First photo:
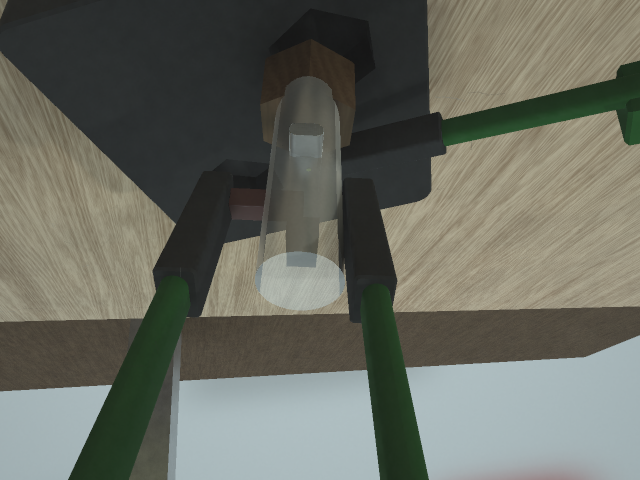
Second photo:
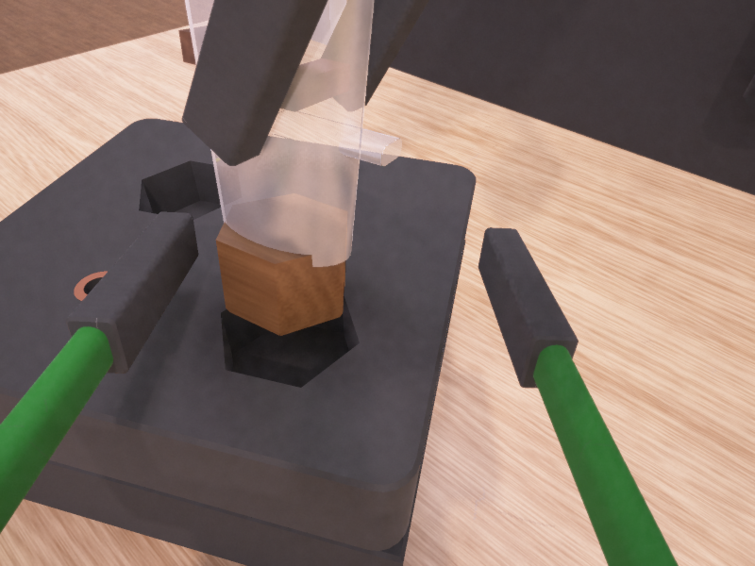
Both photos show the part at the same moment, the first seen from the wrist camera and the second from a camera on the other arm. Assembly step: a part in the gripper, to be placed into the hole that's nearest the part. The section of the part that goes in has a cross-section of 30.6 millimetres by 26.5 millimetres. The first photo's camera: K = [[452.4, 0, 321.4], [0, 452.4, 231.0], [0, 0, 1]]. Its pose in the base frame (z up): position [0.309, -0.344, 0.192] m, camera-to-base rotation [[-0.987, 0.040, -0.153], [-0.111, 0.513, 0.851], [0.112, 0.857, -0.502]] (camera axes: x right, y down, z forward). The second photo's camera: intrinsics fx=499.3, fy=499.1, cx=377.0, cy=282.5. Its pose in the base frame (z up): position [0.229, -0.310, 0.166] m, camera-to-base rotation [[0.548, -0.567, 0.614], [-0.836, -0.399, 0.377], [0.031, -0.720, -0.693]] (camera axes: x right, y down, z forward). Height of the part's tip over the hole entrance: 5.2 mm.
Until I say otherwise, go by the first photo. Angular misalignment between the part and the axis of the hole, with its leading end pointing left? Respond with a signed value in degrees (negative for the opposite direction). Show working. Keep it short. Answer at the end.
Leading end at (309, 78)
50 mm back along its center line: (303, 215)
If it were straight, that would be at (328, 211)
The difference has a component of 25.9 px left
At about 3.85 px/mm, that's 25.9 / 3.85 = 6.7 mm
Its back end leans asin(6.7 / 50) = 8° that way, so its leading end points right
So: -8
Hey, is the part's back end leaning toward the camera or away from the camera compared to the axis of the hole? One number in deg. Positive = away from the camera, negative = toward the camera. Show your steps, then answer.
Leading end at (309, 78)
50 mm back along its center line: (303, 215)
If it were straight, that would be at (328, 211)
The difference has a component of 1.2 px away from the camera
At about 2.09 px/mm, that's 1.2 / 2.09 = 0.6 mm
Its back end leans asin(0.6 / 50) = 1° that way, so its leading end points toward the camera
So: 1
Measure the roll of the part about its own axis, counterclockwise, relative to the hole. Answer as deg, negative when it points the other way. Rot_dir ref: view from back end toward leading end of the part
-16
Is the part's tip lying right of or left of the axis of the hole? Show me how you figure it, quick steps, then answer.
Leading end at (309, 78), hole at (323, 58)
Gap along the axis ≈ 5.2 mm
Pushed straight in, it lands at (307, 67)
Its miss has a component of 17.2 px left
Scale that way ≈ 3.16 px/mm
Offset = 17.2 / 3.16 = 5.4 mm
So: Left
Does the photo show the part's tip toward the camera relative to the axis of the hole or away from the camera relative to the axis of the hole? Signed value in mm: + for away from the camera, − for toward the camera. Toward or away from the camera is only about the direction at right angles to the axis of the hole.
2.1
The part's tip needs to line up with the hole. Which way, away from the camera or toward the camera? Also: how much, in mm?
Toward, 2.1 mm
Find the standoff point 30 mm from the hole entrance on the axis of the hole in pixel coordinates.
(336, 129)
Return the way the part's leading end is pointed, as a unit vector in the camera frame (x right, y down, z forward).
[0.02, -0.88, 0.48]
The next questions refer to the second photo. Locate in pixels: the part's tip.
(289, 295)
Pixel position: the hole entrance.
(288, 327)
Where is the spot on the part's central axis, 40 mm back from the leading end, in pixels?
(281, 133)
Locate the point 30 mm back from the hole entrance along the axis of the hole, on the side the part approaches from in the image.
(274, 228)
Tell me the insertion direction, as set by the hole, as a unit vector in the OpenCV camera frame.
[-0.03, 0.72, 0.69]
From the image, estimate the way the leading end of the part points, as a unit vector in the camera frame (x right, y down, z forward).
[-0.07, 0.80, 0.59]
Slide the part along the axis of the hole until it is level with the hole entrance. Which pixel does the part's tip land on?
(291, 309)
